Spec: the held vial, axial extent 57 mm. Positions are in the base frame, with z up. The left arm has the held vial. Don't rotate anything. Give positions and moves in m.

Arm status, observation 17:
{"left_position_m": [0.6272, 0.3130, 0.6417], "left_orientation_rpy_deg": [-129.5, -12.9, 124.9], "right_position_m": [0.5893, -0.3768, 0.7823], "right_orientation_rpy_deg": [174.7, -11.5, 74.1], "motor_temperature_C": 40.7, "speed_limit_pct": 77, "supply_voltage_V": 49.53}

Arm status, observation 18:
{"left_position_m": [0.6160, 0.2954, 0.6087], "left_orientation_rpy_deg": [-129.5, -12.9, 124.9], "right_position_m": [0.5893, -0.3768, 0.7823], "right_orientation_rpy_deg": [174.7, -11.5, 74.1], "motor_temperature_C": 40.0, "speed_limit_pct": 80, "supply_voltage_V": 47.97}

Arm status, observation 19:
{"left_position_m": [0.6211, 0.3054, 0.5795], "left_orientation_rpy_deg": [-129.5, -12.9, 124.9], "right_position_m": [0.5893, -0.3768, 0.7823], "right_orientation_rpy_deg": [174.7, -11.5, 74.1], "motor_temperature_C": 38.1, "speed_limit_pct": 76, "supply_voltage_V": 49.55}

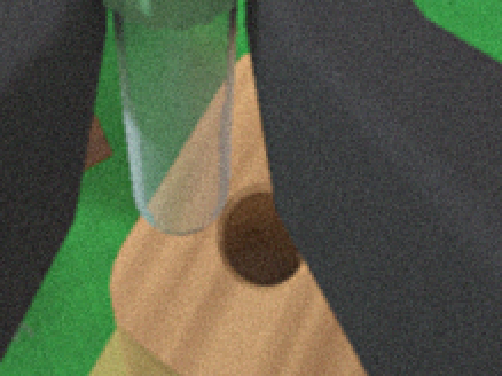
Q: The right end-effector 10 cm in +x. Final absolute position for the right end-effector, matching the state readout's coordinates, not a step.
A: [0.6893, -0.3768, 0.7823]
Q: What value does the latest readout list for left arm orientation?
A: [-129.5, -12.9, 124.9]
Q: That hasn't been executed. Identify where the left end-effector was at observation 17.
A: [0.6272, 0.3130, 0.6417]
